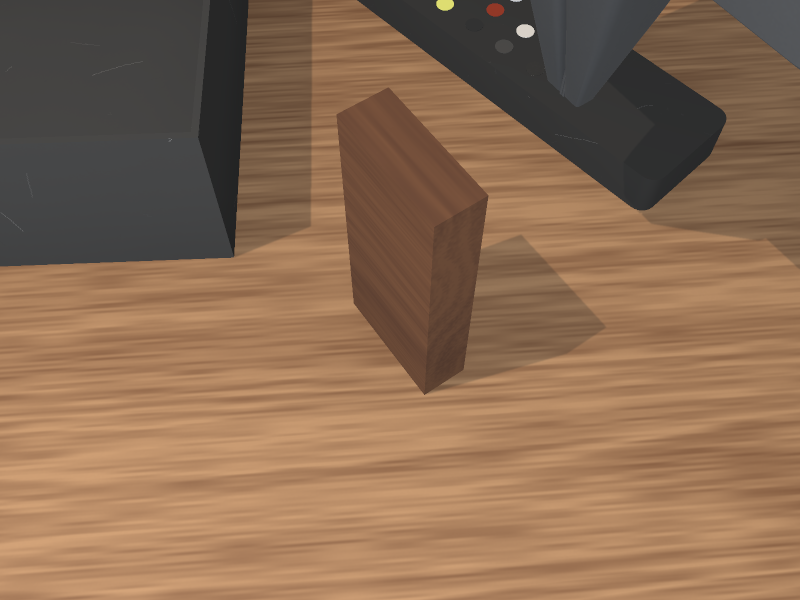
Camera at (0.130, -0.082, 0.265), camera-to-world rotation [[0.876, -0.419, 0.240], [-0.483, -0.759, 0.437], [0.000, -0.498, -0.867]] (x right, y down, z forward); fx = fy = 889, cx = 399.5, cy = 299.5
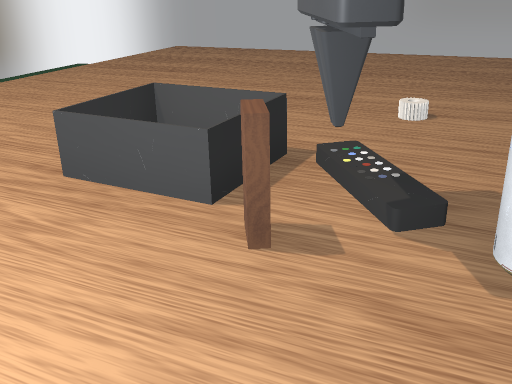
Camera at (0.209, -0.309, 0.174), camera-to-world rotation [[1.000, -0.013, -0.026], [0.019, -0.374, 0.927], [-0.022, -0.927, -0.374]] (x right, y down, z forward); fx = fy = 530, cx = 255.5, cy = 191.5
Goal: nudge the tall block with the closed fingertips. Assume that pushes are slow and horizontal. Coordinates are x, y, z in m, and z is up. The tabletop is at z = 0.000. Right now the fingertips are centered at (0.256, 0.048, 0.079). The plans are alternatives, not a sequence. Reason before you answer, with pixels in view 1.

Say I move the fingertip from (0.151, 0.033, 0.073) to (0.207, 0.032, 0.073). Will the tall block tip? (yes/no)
Center of mass: (408, 259)
Path: (252, 299) to (444, 212)
The push is 0.073 m up, and the edge of the base is 0.008 m past the center of mass.
Tipping takes table friction over about 0.1, and most tables have more.
Answer: yes

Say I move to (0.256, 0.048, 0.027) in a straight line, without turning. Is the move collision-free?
Path of the gripper's tip: (569, 90) to (543, 201)
Height above the table: 0.079 m to 0.027 m
Nothing is in the way.
Answer: Yes.
